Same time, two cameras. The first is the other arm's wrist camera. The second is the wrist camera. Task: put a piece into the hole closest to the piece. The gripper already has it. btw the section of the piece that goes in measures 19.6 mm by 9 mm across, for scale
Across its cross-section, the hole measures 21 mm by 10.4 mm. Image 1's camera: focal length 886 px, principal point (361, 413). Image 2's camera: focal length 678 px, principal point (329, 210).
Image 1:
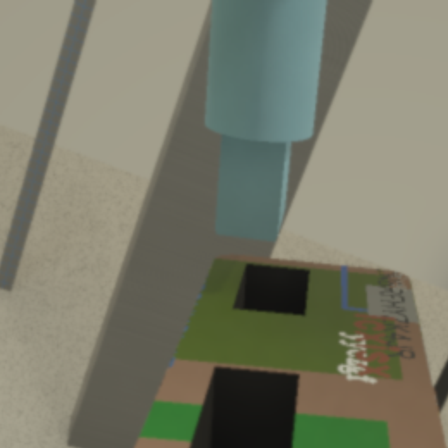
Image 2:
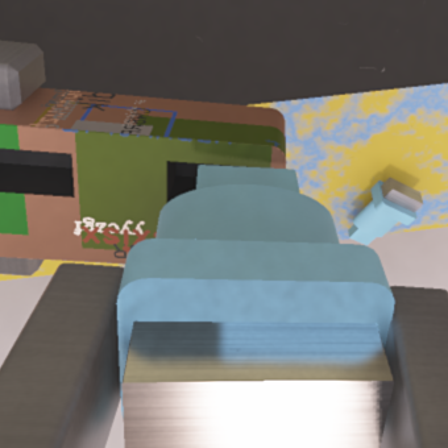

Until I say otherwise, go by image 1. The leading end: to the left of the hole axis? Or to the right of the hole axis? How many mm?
Left, 4.0 mm
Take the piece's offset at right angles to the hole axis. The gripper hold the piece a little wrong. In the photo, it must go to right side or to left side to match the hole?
Right side
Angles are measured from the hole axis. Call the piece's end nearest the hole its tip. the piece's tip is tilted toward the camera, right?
yes
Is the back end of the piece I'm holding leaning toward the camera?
No.
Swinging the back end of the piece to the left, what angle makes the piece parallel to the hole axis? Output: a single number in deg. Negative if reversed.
1.5
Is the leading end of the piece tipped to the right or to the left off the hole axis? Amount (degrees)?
Left, 1.5°
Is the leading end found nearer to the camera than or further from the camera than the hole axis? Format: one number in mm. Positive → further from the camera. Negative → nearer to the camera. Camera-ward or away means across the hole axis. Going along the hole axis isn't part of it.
6.8
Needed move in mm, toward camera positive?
6.8 mm
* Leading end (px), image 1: (251, 225)
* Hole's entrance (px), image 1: (273, 287)
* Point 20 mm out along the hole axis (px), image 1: (283, 153)
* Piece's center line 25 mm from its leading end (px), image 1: (266, 51)
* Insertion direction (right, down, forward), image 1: [-0.11, 0.89, 0.45]
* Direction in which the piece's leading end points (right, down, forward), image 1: [-0.13, 0.91, 0.39]
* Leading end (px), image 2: (246, 185)
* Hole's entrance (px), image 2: (215, 186)
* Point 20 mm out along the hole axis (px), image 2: (207, 231)
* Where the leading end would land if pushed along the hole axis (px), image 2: (247, 170)
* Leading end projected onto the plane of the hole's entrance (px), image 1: (249, 271)
